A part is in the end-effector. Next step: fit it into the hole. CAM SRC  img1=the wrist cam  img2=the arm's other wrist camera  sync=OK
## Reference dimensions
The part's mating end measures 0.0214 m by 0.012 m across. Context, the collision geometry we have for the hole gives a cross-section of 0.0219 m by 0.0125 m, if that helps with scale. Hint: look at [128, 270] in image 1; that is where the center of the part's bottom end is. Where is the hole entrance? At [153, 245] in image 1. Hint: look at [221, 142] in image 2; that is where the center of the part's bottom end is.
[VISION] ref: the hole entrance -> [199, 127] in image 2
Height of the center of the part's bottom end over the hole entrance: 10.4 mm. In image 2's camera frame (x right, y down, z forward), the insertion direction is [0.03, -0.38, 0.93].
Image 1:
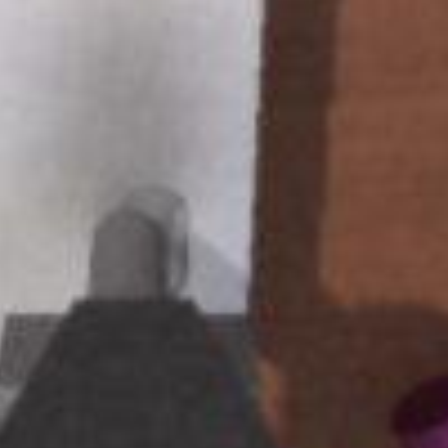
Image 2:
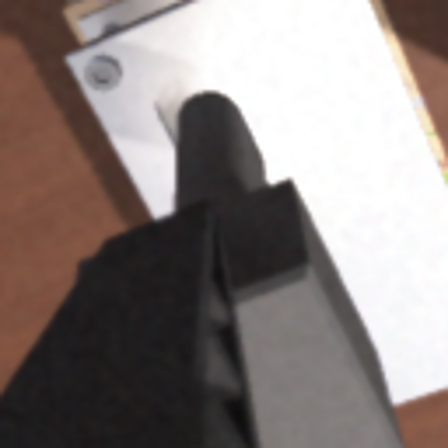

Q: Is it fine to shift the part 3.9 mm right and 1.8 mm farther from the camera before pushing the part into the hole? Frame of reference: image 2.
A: No. That move goes the wrong way. Shift the part 3.9 mm left and 1.8 mm farther from the camera. Then push it straight in.
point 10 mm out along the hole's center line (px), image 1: [154, 269]
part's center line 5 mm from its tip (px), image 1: [128, 282]
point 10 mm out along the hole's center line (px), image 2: [199, 150]
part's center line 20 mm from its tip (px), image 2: [224, 197]
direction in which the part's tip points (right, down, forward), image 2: [0.02, -0.38, 0.92]
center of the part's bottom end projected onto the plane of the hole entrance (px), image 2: [220, 118]
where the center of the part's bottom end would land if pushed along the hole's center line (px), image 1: [128, 246]
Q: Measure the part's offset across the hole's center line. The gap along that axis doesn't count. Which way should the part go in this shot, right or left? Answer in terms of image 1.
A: It should go right.
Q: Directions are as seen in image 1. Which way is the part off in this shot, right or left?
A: It's off to the left.
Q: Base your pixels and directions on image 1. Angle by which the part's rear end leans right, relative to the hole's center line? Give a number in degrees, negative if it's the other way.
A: -0.4
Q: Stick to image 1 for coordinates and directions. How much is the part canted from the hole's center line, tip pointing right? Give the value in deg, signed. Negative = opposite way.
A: 0.4
